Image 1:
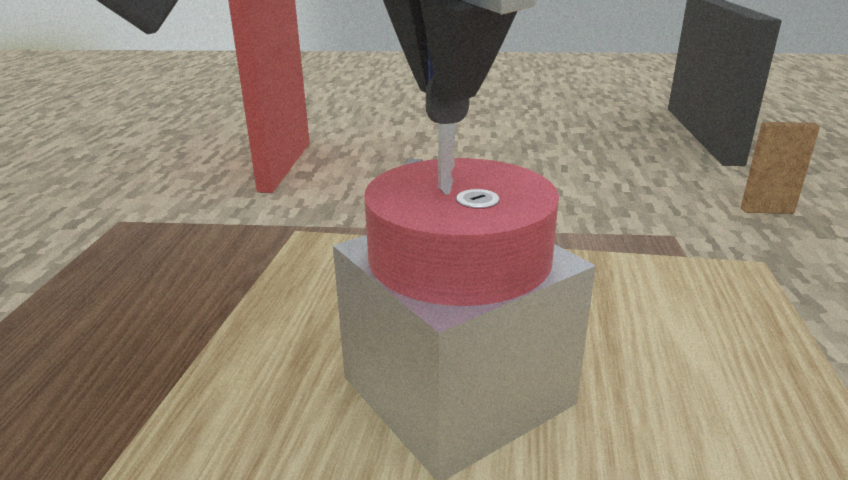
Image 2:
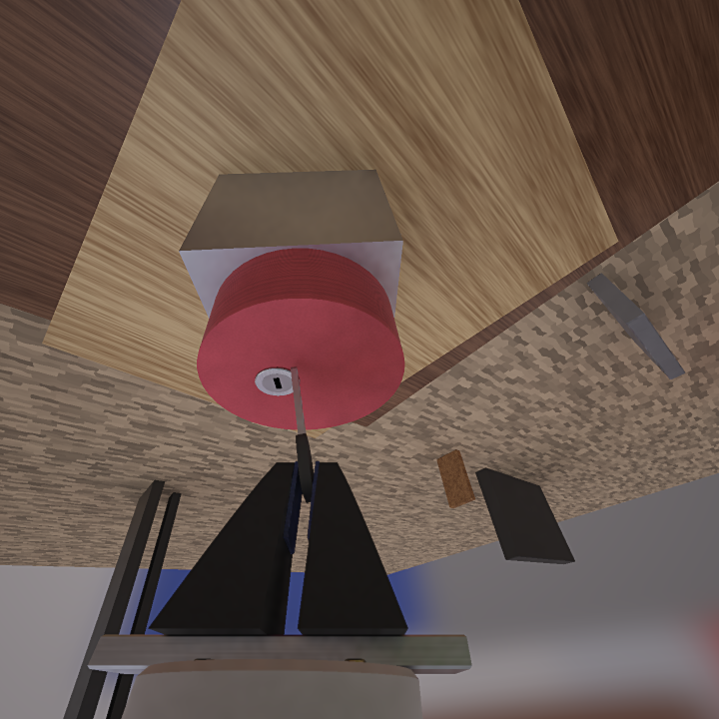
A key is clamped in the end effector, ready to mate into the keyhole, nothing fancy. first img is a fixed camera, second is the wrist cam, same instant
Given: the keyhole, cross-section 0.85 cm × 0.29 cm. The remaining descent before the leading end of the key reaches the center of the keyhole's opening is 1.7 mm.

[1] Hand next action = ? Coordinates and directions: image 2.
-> Swing the key's tail end 8° left and 5° toward the camera, pivoting on its tip. Move the key 6.9 mm left and 13.5 mm away from the camera. Then slide it straight in.
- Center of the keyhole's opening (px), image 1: (477, 197)
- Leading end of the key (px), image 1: (446, 193)
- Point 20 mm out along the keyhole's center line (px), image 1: (479, 157)
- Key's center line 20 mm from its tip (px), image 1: (446, 151)
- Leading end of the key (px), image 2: (294, 368)
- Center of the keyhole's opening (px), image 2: (277, 383)
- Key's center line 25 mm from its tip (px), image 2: (300, 419)
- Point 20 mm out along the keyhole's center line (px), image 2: (274, 420)
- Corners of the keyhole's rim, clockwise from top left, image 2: (272, 377), (279, 377), (282, 388), (276, 388)
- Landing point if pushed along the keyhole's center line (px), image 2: (294, 365)
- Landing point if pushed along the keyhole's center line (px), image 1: (446, 196)
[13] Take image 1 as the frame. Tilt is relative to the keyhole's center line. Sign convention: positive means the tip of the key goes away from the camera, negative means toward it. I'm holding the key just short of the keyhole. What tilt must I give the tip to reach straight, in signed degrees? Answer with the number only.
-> 9
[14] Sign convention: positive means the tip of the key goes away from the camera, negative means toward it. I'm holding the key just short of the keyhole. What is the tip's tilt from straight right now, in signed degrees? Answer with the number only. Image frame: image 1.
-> -9
